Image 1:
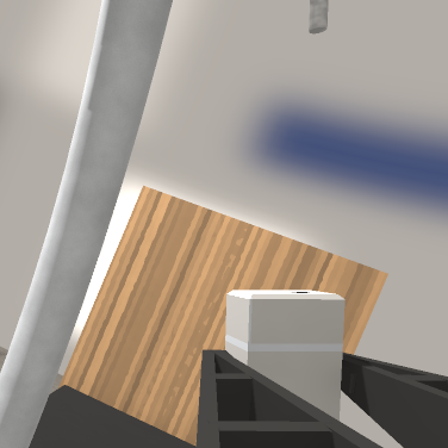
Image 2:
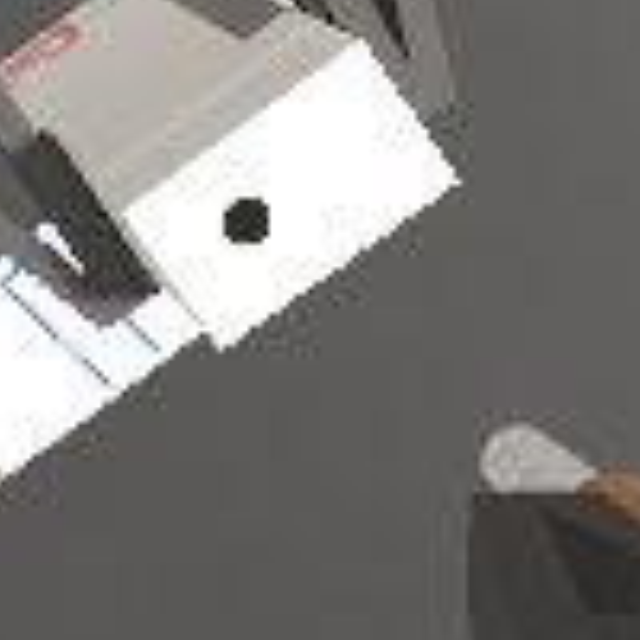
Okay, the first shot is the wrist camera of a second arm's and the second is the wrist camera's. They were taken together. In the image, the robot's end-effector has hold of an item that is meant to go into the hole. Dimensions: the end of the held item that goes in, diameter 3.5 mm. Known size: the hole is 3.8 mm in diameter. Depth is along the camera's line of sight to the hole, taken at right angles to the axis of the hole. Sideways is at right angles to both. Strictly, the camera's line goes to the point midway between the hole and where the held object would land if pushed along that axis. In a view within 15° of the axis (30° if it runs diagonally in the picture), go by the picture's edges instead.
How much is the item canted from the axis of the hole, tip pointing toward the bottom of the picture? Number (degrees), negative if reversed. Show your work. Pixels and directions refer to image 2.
Tip at (515, 458)
10 mm back along its center line: (593, 515)
If it were straight, that would be at (593, 523)
The difference has a component of 7.9 px toward the top of the picture
At about 20.01 px/mm, that's 7.9 / 20.01 = 0.4 mm
Its back end leans asin(0.4 / 10) = 2° that way, so its tip points toward the bottom of the picture
So: 2

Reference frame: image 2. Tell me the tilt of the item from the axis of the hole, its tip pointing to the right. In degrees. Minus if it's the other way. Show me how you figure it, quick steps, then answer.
Tip at (515, 458)
10 mm back along its center line: (593, 515)
If it were straight, that would be at (593, 523)
The difference has a component of 1.0 px to the left
At about 20.91 px/mm, that's 1.0 / 20.91 = 0.0 mm
Its back end leans asin(0.0 / 10) = 0° that way
So: 0
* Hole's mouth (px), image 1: (300, 292)
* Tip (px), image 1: (317, 30)
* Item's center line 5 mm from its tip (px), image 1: (318, 5)
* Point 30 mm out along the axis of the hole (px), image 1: (305, 156)
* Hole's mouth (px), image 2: (246, 221)
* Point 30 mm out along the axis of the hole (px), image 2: (378, 328)
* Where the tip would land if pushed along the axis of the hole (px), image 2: (227, 218)
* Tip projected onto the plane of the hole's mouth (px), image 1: (307, 292)

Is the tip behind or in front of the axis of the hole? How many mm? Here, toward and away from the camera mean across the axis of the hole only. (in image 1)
In front, 0.5 mm
